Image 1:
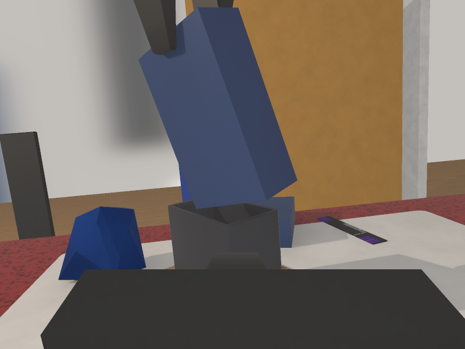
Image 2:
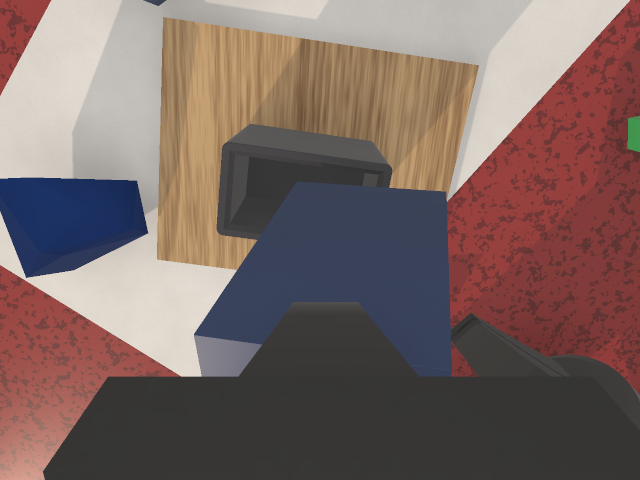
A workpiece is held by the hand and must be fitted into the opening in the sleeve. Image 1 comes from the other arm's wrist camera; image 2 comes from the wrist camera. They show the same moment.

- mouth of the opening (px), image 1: (218, 207)
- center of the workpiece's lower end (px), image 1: (243, 195)
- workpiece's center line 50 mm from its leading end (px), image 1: (211, 108)
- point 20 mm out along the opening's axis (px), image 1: (216, 175)
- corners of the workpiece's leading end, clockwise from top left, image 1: (196, 209), (227, 192), (297, 180), (266, 200)
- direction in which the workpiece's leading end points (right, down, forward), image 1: [0.34, 0.93, 0.12]
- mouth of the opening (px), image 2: (302, 200)
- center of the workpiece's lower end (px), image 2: (368, 218)
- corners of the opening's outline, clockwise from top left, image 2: (234, 155), (379, 175), (366, 243), (228, 225)
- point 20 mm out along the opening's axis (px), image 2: (300, 215)
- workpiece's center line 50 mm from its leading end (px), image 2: (346, 294)
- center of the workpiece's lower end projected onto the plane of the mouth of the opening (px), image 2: (365, 210)
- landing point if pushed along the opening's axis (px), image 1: (245, 215)
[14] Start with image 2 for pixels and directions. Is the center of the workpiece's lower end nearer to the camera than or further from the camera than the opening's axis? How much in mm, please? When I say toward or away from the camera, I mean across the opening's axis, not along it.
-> further, 6.8 mm
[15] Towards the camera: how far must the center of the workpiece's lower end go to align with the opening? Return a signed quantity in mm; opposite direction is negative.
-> 6.8
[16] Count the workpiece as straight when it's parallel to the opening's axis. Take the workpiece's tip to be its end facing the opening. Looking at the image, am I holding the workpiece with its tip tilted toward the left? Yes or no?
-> No
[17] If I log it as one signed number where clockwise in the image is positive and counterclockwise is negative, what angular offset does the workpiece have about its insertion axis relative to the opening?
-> -8°
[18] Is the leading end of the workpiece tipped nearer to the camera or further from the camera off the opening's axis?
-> nearer
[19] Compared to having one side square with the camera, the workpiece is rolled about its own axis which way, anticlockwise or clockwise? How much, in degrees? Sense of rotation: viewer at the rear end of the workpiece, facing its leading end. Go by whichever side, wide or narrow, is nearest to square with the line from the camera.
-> anticlockwise, 12°
